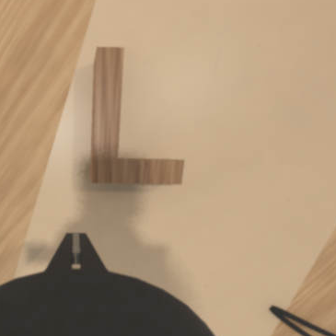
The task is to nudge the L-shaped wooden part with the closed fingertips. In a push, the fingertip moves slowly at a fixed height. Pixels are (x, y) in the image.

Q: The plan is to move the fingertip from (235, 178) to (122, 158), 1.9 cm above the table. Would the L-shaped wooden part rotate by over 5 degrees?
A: Yes.
